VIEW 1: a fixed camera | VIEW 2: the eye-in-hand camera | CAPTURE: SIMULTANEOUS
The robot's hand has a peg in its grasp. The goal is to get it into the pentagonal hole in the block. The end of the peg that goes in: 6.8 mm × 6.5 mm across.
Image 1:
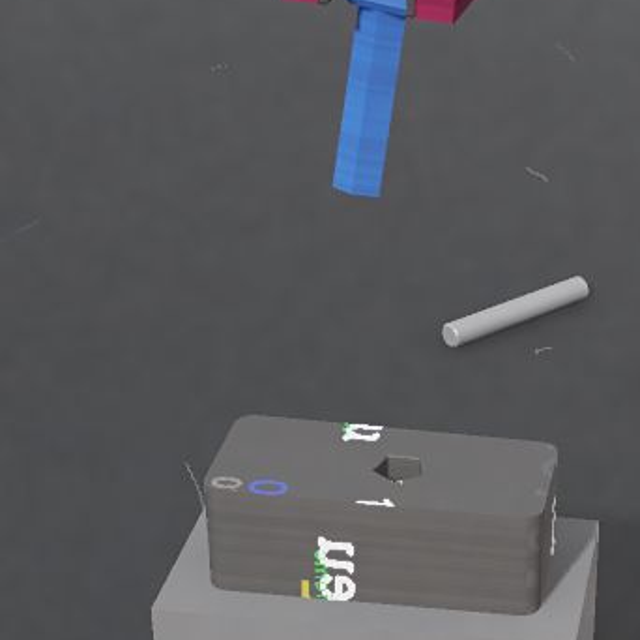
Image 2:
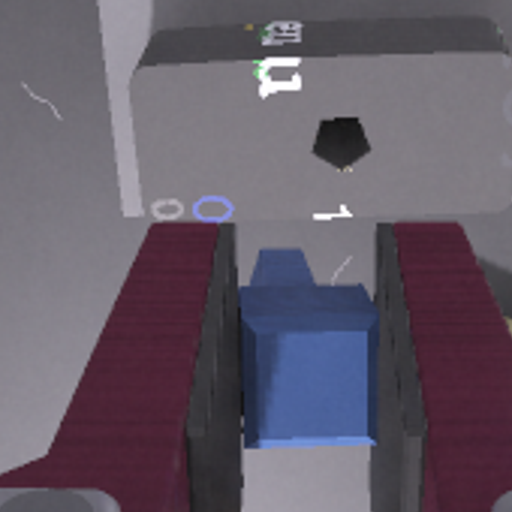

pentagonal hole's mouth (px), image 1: (399, 467)
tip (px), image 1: (357, 190)
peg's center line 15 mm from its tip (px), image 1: (372, 89)
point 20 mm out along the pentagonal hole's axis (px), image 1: (398, 356)
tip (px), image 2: (281, 276)
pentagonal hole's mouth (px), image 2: (341, 141)
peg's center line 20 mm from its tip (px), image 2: (294, 323)
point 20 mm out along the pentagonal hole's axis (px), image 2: (341, 199)
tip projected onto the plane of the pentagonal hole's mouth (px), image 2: (294, 125)
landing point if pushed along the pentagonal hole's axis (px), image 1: (363, 455)
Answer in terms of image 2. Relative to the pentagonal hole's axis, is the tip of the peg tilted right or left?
left
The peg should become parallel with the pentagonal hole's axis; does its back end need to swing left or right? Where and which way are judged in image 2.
left
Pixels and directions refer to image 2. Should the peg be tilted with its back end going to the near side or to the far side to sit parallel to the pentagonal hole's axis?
far side
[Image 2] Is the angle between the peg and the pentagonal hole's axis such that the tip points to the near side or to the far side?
far side
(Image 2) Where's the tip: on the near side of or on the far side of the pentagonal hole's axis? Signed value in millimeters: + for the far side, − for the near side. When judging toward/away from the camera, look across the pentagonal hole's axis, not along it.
-2.1
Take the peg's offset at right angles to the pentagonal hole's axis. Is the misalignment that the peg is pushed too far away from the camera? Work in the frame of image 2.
No
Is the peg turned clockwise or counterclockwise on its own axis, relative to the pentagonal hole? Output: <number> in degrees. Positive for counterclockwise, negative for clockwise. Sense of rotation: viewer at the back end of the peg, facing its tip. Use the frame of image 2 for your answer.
-3
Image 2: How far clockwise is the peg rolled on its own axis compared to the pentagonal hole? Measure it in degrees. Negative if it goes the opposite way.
3
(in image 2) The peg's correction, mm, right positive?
6.4 mm
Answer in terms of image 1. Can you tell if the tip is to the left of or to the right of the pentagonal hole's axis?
left
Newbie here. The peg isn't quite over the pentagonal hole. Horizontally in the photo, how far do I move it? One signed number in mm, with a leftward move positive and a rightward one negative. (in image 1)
-5.5 mm
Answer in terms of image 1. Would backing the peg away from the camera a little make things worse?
Yes
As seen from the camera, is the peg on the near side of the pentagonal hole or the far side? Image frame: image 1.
far
